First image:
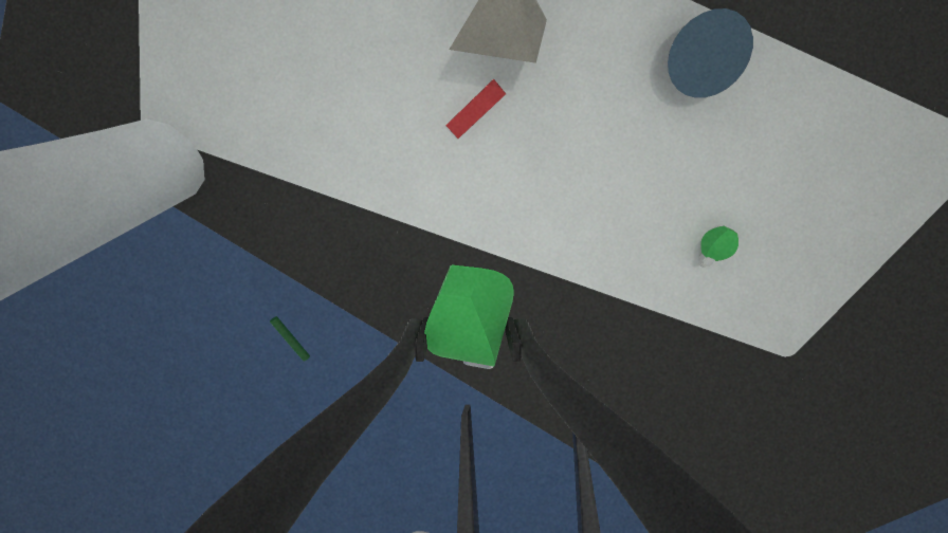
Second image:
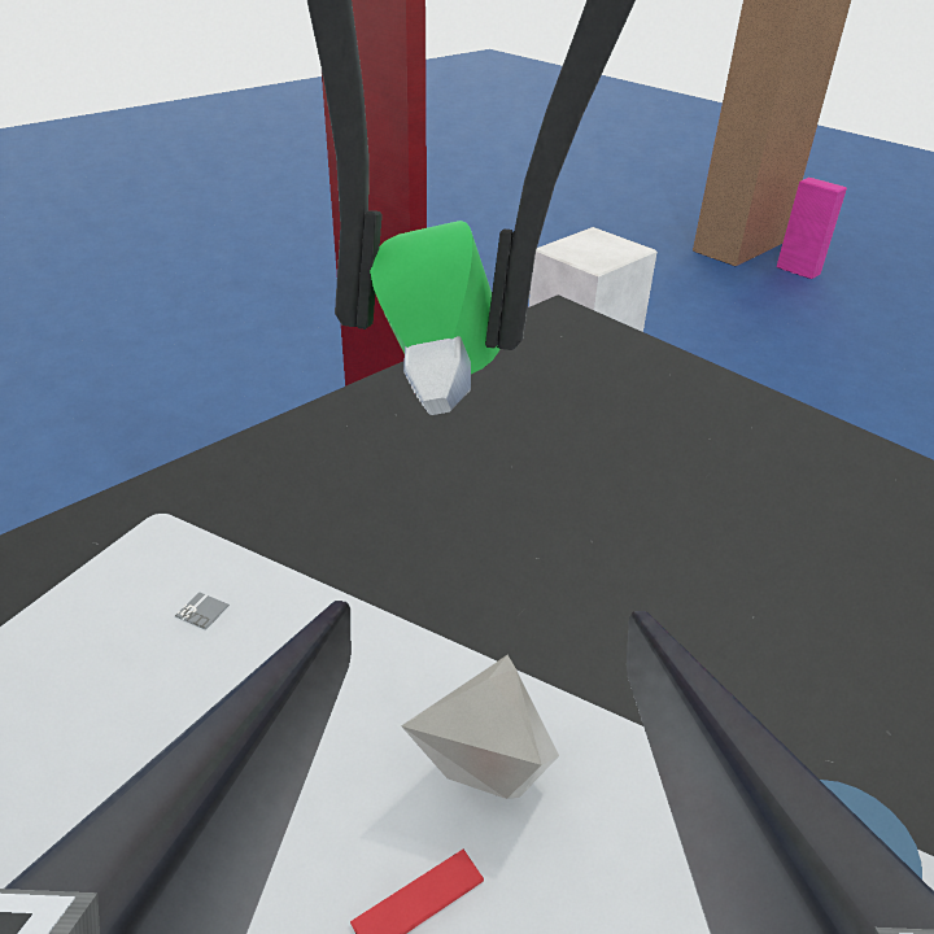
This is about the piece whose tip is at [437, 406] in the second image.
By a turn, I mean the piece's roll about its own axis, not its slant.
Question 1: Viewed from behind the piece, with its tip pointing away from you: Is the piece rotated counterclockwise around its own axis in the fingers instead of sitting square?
no
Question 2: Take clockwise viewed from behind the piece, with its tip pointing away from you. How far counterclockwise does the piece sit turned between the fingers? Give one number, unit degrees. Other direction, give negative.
-17
